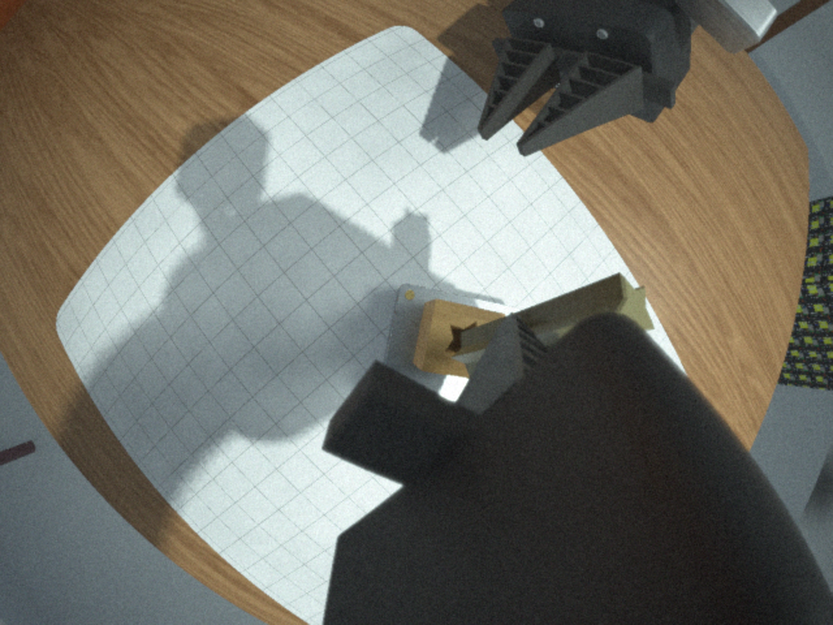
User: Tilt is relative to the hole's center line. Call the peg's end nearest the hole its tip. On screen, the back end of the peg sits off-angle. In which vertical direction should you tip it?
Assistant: Down

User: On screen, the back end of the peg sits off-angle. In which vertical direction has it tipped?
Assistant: Up

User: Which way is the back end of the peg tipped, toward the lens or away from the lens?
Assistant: Away from the lens

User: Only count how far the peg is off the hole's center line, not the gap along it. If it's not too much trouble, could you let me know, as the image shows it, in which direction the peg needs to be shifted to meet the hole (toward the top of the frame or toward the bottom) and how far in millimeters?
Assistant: Toward the top of the frame, 4.4 mm

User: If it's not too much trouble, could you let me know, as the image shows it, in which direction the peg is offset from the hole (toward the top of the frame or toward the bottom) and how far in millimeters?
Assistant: Toward the bottom of the frame, 4.4 mm

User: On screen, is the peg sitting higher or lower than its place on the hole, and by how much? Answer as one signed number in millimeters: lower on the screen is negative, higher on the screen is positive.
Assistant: -4.4 mm

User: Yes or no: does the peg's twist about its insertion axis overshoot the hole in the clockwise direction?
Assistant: Yes
